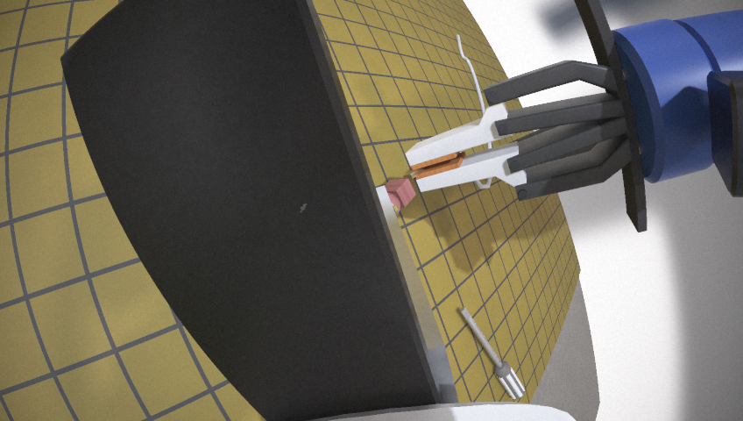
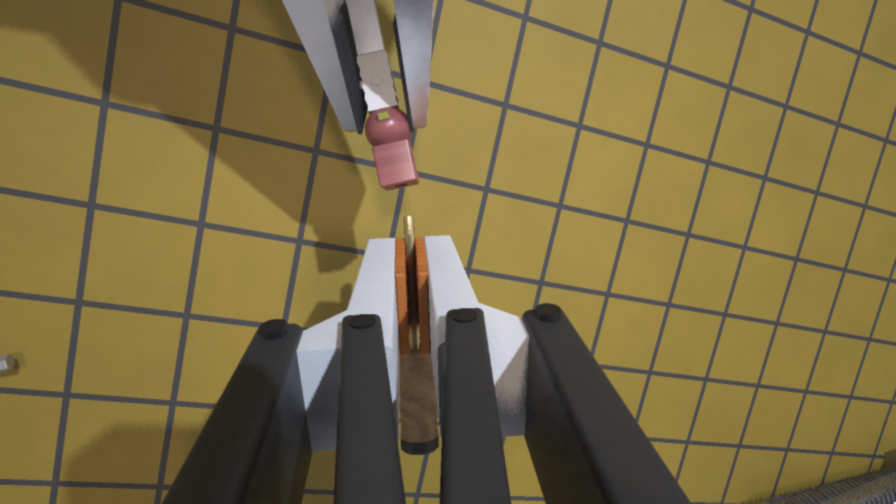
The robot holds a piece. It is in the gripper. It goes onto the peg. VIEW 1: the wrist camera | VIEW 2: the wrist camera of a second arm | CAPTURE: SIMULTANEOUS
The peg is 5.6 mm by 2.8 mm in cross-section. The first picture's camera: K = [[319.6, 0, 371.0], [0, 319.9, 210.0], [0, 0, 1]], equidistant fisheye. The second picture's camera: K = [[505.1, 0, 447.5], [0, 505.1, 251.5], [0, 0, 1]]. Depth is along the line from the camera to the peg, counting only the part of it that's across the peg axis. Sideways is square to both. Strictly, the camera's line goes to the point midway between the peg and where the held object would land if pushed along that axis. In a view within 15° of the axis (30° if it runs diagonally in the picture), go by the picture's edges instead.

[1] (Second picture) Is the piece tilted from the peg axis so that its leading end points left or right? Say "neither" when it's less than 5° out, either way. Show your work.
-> Leading end at (400, 185)
30 mm back along its center line: (376, 72)
If it were straight, that would be at (394, 69)
The difference has a component of 18.7 px left
At about 3.87 px/mm, that's 18.7 / 3.87 = 4.8 mm
Its rear end leans asin(4.8 / 30) = 9° that way, so its leading end points right
Answer: Right
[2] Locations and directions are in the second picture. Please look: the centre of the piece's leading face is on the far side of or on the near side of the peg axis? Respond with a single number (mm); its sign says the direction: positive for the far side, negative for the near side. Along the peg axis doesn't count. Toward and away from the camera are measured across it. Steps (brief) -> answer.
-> The second picture: leading end at (400, 185), peg at (408, 217)
The first picture: leading end at (402, 187), peg at (407, 177)
Let g be the gap along the axis, d the offset away from the second picture's camera, and s the offset to the right in the second picture
s ≈ -1.6 mm
In the second picture it looks 8.3 mm out along the axis: 1.0 g - 0.05 d = 8.3
In the first picture it looks 4.5 mm out along the axis: 0.72 g + 0.66 d - 0.21 s = 4.5
Solving: g = 8.2 mm, d = -2.6 mm
Answer: -2.6
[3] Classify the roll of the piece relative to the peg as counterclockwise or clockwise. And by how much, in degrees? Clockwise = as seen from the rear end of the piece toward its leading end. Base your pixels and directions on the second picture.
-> Clockwise, 4°
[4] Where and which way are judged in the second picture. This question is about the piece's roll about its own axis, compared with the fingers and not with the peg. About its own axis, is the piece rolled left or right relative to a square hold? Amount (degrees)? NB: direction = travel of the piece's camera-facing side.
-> Right, 4°
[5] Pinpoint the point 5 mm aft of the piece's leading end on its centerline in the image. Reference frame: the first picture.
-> (397, 193)
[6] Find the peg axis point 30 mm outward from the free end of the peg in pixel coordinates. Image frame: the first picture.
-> (367, 206)
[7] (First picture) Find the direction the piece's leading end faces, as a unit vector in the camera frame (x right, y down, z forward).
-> [0.59, -0.62, 0.52]
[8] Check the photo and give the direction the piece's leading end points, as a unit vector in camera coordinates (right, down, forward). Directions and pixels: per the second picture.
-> [0.21, 0.98, 0.03]
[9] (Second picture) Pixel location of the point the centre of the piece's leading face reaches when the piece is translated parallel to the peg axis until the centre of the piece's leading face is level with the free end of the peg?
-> (402, 216)
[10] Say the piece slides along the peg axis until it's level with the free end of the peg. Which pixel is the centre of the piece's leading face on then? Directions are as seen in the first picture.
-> (412, 179)
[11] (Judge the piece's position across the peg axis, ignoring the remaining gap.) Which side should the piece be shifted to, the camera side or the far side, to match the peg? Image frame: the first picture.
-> The far side, 2.0 mm.
